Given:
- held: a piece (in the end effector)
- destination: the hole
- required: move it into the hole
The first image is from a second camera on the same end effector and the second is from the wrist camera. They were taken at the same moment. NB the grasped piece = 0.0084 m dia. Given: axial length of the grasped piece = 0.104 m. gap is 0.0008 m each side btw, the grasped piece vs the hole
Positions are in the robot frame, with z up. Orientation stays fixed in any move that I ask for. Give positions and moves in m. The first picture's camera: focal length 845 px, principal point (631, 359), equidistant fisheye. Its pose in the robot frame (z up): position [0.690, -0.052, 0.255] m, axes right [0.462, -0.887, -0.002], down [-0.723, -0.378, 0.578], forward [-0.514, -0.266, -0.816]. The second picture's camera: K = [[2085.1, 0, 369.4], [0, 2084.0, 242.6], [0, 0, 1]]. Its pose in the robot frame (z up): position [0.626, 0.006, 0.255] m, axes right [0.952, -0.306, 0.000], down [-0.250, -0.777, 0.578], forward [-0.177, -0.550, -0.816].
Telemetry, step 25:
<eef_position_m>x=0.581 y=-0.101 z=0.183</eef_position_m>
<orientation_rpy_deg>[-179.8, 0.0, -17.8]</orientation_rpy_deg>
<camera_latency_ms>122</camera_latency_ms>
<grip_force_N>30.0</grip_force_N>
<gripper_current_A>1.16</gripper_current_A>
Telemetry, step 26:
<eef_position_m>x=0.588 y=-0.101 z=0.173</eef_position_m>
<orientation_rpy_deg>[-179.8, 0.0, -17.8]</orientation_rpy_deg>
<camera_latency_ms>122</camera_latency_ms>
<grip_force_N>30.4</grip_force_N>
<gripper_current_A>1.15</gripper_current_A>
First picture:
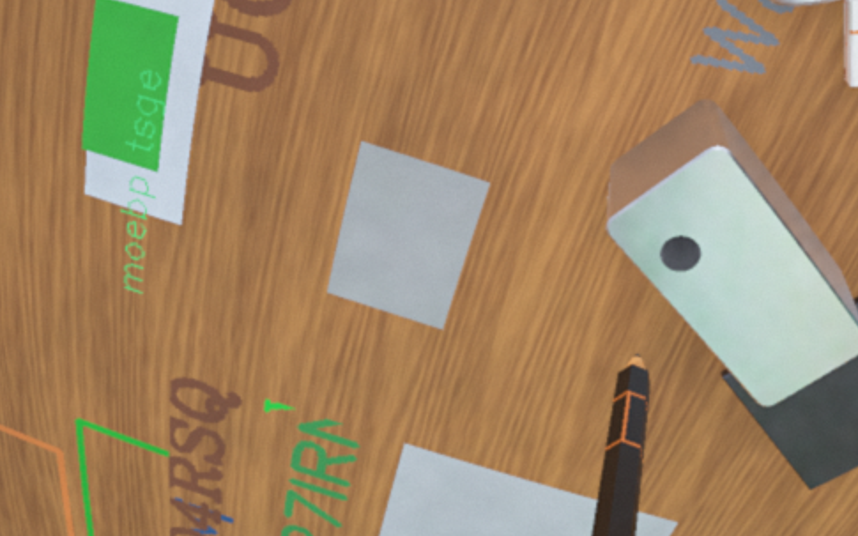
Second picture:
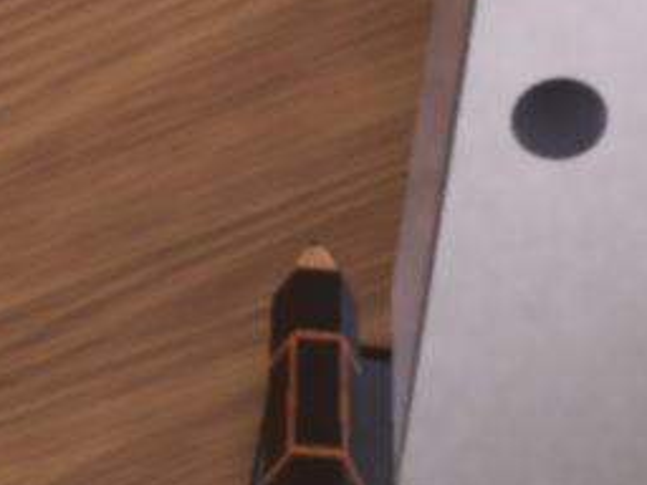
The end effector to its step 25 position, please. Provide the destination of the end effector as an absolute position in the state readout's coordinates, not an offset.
x=0.581 y=-0.101 z=0.183

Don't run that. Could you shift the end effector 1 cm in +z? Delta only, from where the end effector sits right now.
x=0.000 y=0.000 z=0.010
